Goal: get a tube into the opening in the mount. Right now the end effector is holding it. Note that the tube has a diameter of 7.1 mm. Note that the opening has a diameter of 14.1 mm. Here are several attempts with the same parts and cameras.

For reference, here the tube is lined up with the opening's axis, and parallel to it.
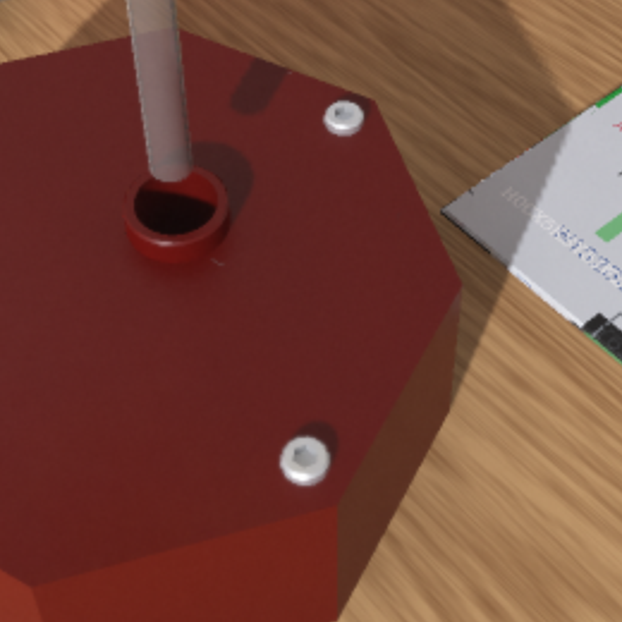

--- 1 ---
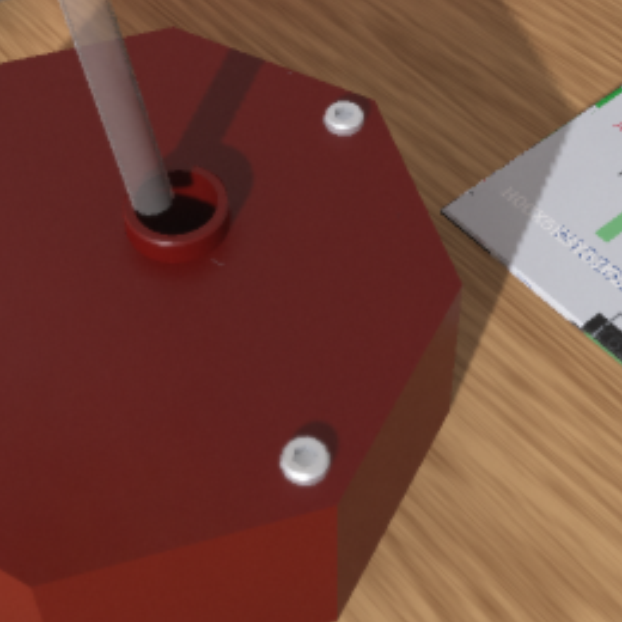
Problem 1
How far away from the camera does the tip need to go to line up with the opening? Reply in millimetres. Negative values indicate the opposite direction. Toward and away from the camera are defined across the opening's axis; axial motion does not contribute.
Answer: -1
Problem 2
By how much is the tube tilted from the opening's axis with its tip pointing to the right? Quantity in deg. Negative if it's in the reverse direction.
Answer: +7
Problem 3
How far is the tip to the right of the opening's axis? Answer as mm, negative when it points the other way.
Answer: -4
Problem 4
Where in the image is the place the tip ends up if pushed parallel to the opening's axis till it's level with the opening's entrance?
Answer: [152, 200]
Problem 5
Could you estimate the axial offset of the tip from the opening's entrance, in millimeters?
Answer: 1 mm

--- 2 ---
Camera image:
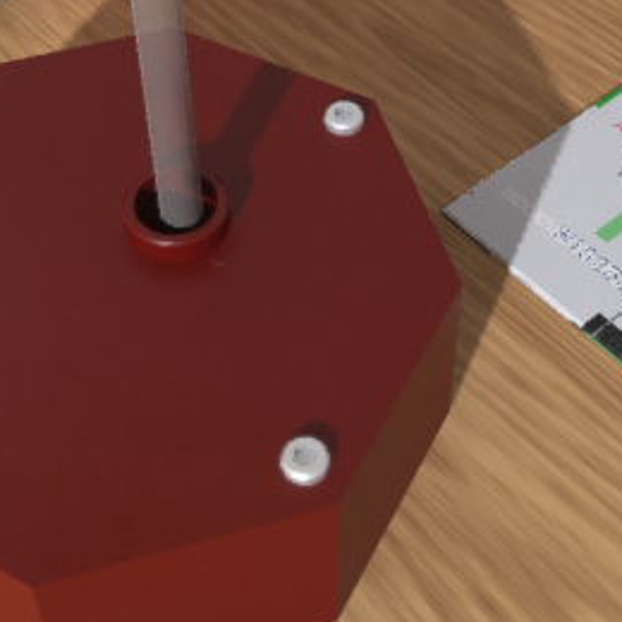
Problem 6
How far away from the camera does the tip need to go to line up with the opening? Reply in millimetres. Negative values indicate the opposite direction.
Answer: +2
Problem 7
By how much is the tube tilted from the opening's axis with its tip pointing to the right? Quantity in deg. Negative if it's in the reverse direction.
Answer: 0
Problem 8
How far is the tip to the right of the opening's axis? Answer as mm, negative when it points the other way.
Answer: +1
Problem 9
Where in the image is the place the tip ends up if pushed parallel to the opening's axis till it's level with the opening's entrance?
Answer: [181, 211]
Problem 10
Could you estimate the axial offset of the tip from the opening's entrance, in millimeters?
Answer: 0 mm

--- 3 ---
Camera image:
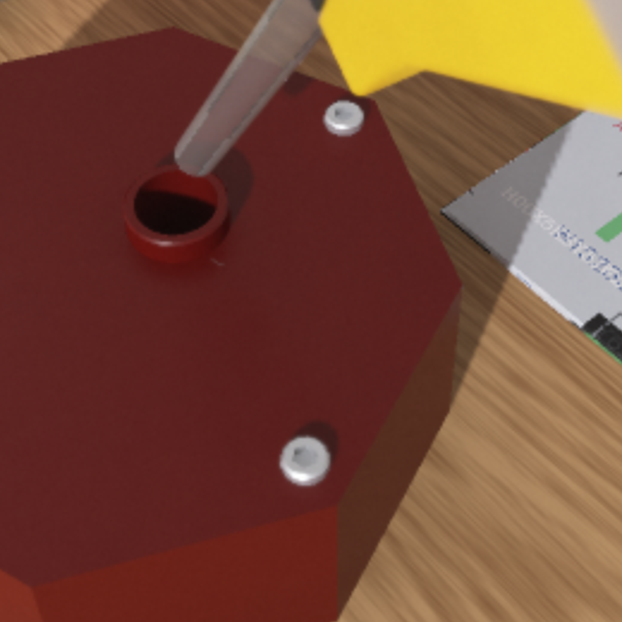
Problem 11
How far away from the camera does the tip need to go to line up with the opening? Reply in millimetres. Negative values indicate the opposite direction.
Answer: +3
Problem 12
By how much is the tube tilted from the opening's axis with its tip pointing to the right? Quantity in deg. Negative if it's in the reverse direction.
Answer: -12
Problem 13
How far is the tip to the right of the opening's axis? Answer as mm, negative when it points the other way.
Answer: +4
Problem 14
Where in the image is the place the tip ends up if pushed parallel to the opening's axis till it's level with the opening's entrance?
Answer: [202, 210]
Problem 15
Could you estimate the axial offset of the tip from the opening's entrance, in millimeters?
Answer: 14 mm

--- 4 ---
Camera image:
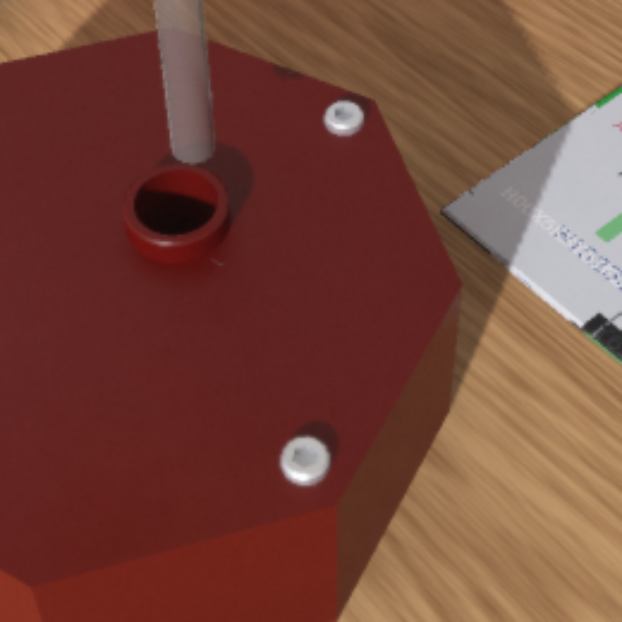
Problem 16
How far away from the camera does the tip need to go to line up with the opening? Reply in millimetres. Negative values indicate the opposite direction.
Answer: +1
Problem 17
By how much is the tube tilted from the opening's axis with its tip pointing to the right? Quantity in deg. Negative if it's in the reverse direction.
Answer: 0
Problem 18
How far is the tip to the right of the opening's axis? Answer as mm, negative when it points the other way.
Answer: +4
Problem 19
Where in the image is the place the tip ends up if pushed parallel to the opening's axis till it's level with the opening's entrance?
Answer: [199, 201]
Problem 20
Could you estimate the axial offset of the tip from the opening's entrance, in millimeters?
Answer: 13 mm

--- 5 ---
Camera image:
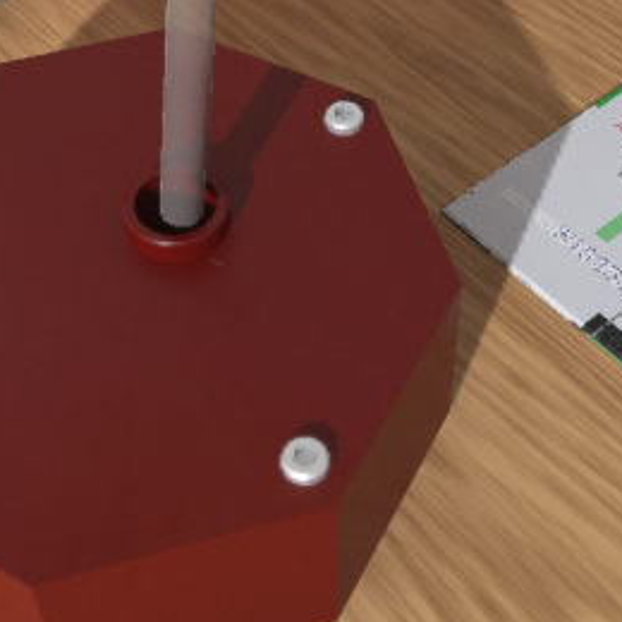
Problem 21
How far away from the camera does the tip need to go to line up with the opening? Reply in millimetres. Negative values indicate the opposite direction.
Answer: +4
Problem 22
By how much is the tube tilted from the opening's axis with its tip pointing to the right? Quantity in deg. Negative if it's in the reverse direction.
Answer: -7
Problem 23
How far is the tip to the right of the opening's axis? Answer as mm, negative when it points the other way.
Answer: +1
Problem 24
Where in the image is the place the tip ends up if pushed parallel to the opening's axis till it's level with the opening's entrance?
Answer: [182, 221]
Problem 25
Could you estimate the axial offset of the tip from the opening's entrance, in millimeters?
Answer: 3 mm

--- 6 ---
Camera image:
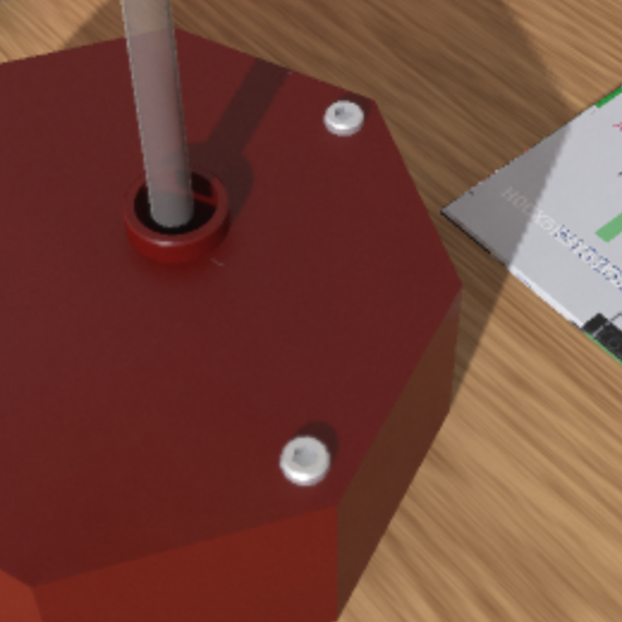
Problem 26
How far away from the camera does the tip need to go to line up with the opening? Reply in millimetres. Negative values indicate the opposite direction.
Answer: +2
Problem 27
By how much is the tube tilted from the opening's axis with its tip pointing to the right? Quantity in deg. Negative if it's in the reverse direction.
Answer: 0
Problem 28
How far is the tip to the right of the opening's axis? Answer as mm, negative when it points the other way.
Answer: -1
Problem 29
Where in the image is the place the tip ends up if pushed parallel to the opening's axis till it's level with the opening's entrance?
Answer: [172, 210]
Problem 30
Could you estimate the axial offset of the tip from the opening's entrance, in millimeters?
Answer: 0 mm

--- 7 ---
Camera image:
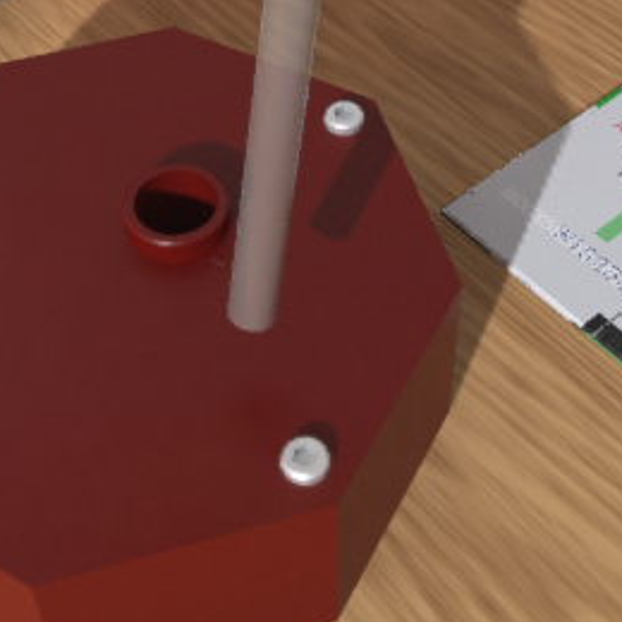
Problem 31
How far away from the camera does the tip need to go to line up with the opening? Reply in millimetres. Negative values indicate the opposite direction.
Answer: +31
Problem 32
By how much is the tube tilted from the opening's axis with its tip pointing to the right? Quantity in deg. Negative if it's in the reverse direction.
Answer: -9
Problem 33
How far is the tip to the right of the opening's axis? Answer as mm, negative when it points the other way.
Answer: +10
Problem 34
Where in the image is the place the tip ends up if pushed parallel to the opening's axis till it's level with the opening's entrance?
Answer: [254, 349]
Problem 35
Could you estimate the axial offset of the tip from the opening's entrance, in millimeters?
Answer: 9 mm
